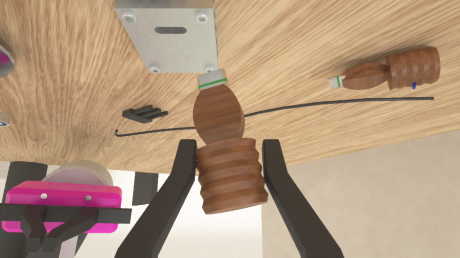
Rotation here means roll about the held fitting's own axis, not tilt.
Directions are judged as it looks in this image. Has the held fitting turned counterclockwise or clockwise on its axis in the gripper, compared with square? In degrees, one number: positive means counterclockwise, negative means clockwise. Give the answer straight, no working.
13
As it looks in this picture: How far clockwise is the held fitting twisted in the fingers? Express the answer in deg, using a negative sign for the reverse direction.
-13
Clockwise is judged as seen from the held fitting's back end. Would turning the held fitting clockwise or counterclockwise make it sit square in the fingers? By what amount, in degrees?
13 deg clockwise
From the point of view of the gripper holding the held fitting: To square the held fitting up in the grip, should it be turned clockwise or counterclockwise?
Clockwise
